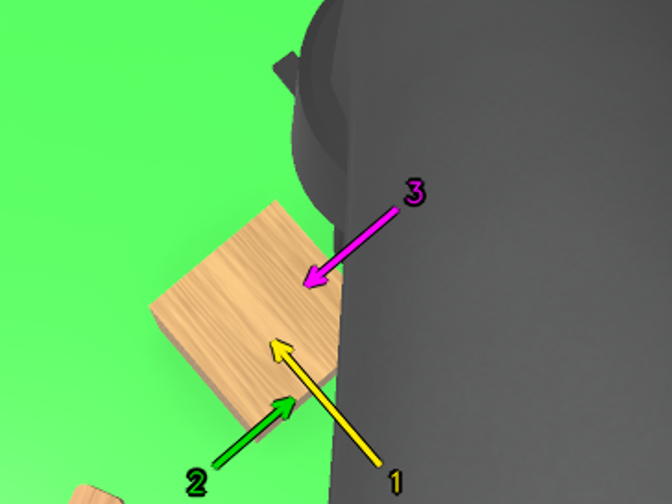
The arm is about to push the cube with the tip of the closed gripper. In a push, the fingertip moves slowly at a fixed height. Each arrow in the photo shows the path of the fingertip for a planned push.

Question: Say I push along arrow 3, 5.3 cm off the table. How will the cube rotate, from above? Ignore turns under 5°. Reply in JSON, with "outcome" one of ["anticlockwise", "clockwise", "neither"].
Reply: {"outcome": "neither"}
